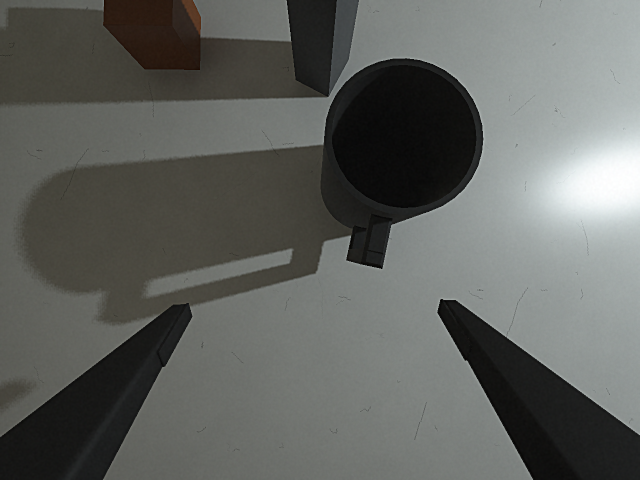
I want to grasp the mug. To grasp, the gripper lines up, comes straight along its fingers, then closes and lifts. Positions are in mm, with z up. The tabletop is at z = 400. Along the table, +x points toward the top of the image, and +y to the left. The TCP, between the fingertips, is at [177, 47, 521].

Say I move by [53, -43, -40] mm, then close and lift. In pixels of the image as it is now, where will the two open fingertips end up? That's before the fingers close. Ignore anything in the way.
[300, 201] and [479, 200]

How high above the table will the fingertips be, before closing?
81 mm

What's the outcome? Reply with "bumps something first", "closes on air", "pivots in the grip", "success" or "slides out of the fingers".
success

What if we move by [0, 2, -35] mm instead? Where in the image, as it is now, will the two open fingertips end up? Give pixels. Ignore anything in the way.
[216, 296] and [406, 293]

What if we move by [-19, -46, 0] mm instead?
[301, 356] and [548, 351]

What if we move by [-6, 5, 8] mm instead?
[168, 330] and [435, 325]

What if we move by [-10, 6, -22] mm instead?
[197, 321] and [406, 317]

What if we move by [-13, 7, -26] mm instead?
[199, 324] and [402, 321]

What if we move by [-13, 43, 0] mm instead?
[85, 341] and [337, 336]

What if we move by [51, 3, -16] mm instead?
[202, 195] and [417, 193]

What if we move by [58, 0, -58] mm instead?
[233, 198] and [396, 196]
